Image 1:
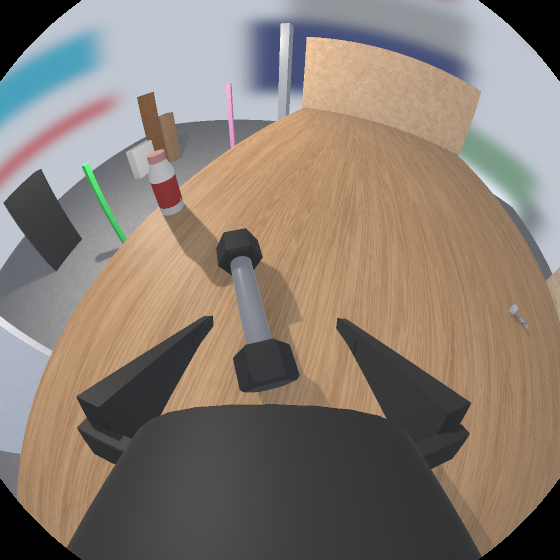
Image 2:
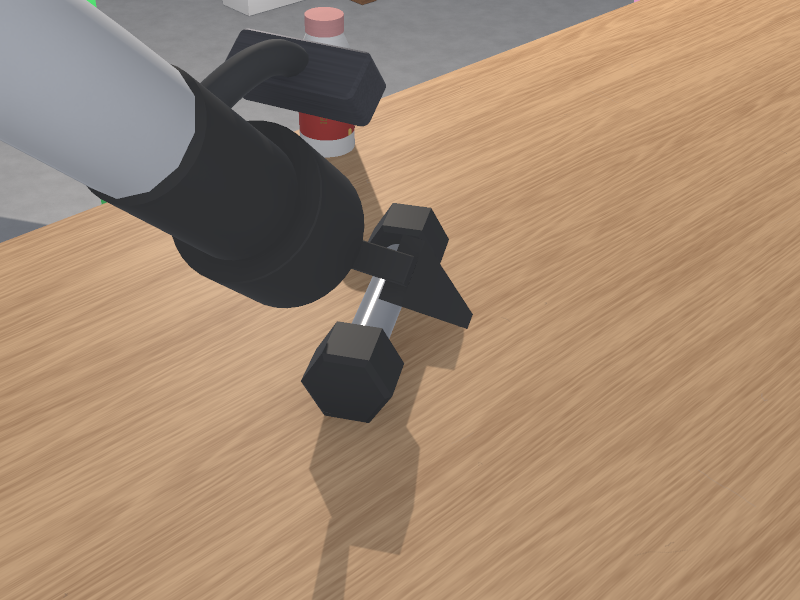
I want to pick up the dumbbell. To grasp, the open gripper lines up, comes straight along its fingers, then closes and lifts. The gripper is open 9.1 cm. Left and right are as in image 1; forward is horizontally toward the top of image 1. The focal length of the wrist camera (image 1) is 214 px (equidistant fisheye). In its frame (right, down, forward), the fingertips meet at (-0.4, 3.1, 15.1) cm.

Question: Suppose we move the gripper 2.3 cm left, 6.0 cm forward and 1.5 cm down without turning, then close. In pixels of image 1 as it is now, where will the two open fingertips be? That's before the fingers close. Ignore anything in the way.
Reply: (205, 268) and (300, 270)

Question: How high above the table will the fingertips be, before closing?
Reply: 4.9 cm

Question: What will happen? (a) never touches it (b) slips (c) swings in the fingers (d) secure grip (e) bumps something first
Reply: a

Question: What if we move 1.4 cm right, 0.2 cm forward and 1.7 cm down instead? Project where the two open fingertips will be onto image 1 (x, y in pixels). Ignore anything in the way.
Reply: (235, 327) and (347, 328)

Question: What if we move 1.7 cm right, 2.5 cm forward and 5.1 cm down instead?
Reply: (246, 320) and (336, 321)

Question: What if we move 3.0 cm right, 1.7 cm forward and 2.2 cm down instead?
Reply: (256, 315) and (359, 315)

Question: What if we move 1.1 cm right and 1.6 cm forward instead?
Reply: (229, 302) and (346, 304)
